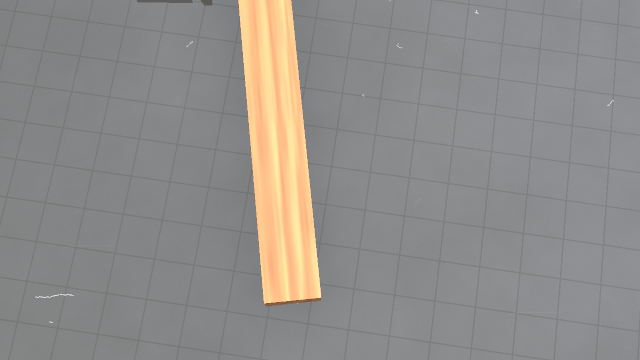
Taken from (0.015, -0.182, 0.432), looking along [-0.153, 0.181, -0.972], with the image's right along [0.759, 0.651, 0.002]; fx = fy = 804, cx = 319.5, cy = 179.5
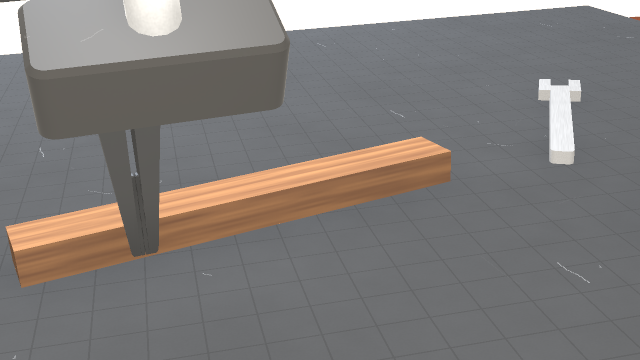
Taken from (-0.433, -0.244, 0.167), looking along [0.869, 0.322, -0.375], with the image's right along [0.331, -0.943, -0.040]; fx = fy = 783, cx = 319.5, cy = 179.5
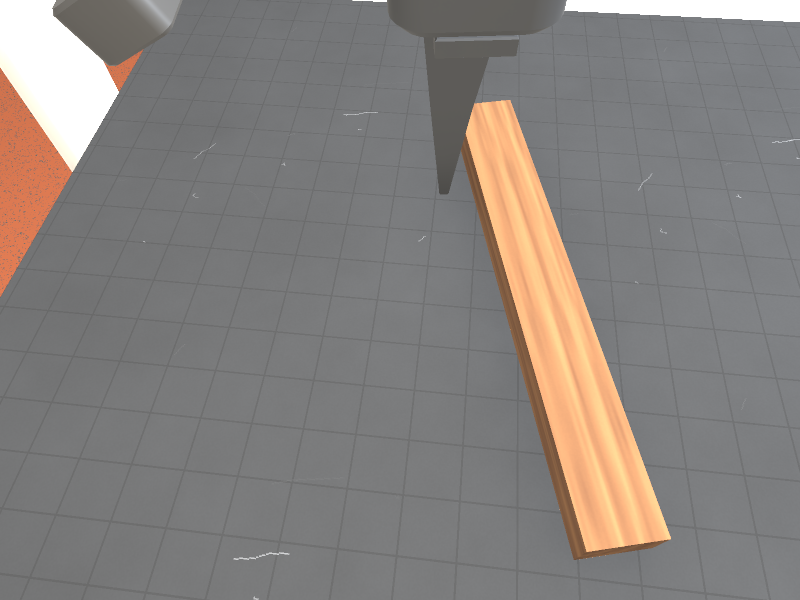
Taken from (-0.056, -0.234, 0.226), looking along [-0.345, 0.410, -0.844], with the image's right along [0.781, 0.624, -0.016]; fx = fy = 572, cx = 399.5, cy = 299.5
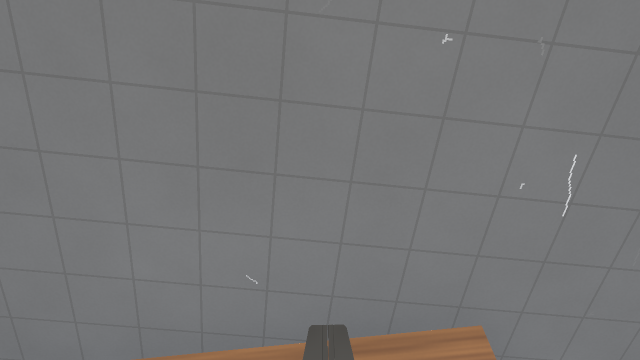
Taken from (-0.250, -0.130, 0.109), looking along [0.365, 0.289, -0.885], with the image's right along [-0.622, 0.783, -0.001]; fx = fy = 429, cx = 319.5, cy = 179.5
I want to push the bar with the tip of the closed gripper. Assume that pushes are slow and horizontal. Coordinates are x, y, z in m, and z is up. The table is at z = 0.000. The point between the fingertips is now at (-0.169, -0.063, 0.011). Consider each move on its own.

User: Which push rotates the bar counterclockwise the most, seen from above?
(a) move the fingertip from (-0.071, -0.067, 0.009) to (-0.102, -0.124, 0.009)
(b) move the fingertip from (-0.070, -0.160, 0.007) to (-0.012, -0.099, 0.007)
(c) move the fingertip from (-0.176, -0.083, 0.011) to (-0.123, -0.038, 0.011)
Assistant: (b)

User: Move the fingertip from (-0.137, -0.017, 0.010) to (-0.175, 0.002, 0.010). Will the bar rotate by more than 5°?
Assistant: No.

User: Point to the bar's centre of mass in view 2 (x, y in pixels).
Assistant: (249, 201)

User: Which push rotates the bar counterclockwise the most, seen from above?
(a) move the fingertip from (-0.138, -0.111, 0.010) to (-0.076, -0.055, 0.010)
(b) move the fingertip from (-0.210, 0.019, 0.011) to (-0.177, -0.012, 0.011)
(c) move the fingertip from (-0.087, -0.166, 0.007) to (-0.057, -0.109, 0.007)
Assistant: (c)
